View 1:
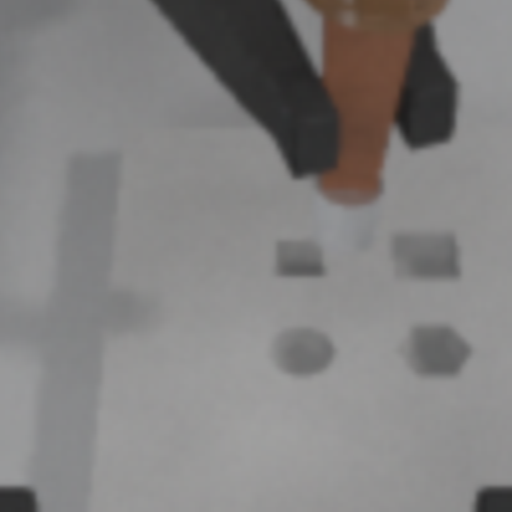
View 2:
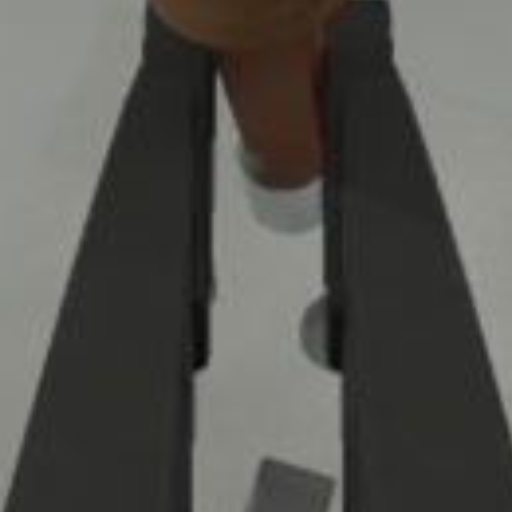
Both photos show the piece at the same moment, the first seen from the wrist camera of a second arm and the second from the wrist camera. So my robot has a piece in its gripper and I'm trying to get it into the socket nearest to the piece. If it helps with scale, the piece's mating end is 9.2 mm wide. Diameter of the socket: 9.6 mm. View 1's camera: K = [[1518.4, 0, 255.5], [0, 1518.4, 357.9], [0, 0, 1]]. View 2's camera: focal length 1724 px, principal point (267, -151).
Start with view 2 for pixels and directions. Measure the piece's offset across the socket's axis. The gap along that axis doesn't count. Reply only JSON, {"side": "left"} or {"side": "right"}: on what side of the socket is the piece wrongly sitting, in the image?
{"side": "left"}
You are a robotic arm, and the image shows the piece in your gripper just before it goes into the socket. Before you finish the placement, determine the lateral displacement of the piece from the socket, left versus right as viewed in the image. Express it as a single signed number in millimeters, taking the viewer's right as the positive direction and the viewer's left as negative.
-5 mm
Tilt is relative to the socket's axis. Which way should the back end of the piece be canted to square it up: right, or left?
It should be canted right.
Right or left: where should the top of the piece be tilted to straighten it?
right
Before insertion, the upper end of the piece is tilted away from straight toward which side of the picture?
Left
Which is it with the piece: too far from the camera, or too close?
Too far from the camera, 2 mm.
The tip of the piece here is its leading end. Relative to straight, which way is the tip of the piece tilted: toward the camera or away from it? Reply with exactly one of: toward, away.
away
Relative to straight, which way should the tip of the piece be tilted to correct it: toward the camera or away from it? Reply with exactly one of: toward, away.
toward
